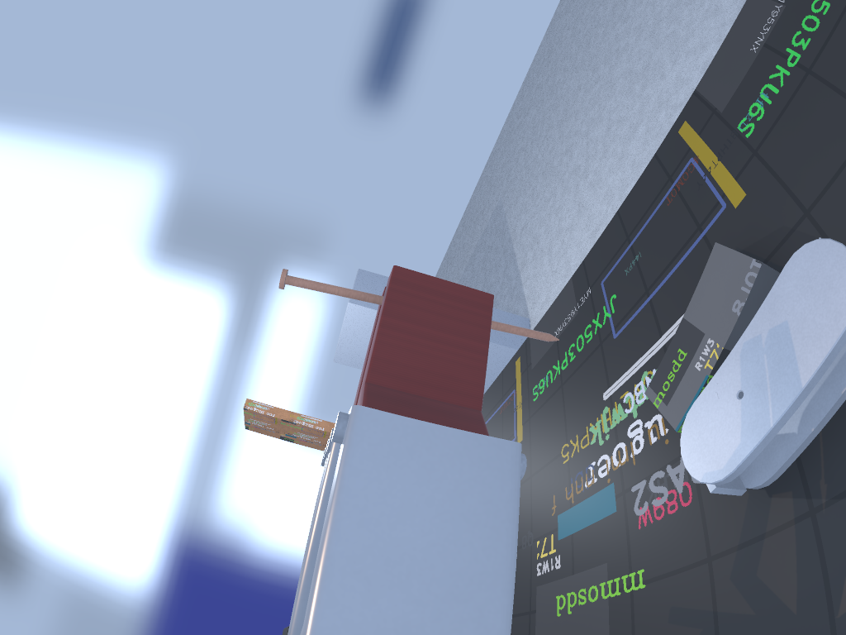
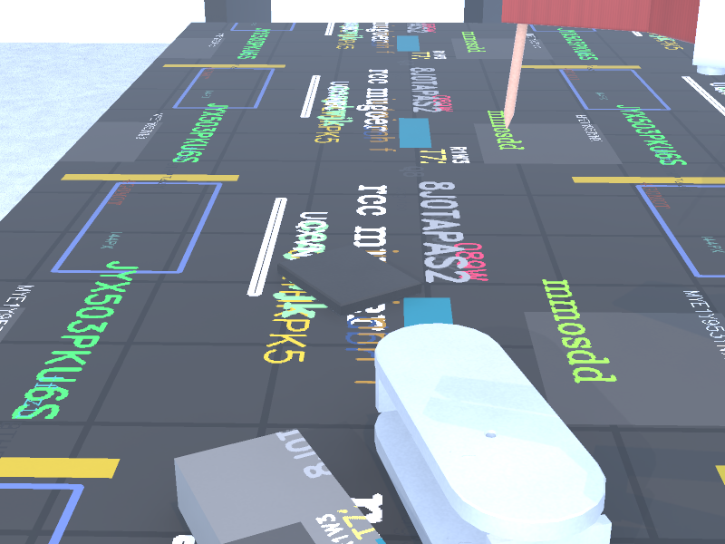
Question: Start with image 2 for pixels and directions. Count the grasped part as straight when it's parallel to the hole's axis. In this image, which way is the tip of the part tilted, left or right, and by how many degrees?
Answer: Left, 6 degrees
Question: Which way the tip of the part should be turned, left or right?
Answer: It should be turned to the right.
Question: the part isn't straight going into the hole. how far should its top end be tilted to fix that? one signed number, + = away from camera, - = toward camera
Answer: -2°
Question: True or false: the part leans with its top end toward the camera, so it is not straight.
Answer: False
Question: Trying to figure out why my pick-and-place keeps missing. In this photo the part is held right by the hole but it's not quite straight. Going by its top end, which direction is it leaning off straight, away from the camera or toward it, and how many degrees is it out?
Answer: Away from the camera, 2°
